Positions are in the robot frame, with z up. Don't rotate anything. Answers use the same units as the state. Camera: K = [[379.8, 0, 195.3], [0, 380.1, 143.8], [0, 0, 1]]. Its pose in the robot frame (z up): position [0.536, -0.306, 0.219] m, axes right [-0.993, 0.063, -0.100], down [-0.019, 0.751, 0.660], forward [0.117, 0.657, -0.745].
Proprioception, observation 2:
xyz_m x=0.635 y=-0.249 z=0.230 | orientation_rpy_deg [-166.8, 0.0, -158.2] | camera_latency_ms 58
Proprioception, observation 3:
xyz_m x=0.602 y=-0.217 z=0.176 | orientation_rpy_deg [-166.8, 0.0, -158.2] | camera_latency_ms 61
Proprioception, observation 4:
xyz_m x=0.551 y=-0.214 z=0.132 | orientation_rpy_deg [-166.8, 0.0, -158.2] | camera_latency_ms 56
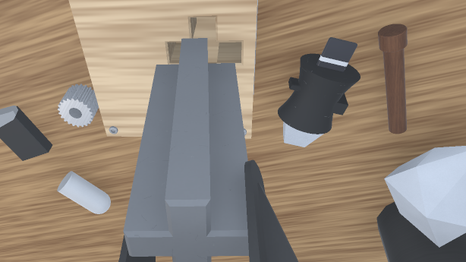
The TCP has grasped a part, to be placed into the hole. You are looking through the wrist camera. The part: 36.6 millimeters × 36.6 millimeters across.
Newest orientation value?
[-166.8, 0.0, -158.2]

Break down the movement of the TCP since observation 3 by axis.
x=-0.051 y=0.003 z=-0.044

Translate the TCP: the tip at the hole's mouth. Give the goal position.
x=0.548 y=-0.216 z=0.116
